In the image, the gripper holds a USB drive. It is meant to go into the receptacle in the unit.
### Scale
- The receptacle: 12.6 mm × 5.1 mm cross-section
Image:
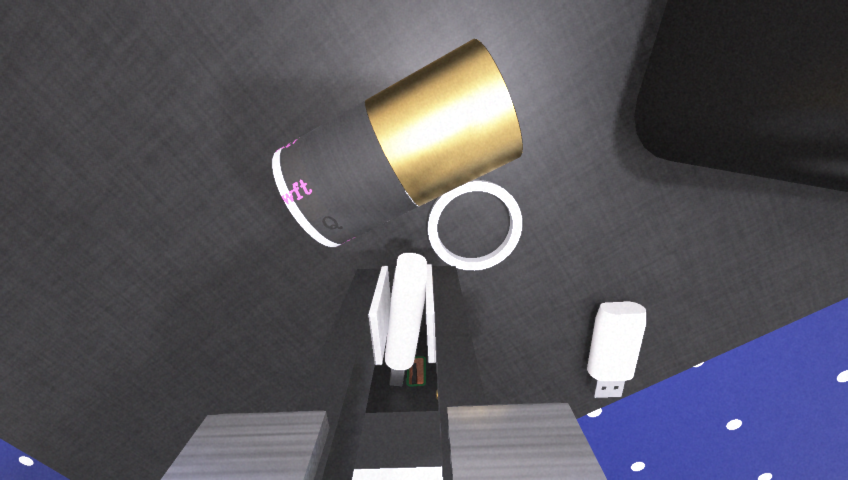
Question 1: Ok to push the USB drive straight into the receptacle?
No. Tilt the USB drive's back end 9° left and 10° to the far side, pivoting on its leading end. Shift the USB drive 7.0 mm right and 1.6 mm to the far side. Then guide it straight in.
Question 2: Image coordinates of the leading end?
(397,371)
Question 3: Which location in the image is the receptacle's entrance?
(416,370)
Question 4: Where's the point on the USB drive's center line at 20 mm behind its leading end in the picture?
(402,331)
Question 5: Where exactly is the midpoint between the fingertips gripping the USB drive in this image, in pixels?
(408,286)
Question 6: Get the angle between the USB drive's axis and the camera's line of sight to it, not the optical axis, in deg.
37
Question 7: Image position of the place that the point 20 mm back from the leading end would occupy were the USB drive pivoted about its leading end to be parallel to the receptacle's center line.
(392,324)
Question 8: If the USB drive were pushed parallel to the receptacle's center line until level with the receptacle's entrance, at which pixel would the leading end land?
(397,376)
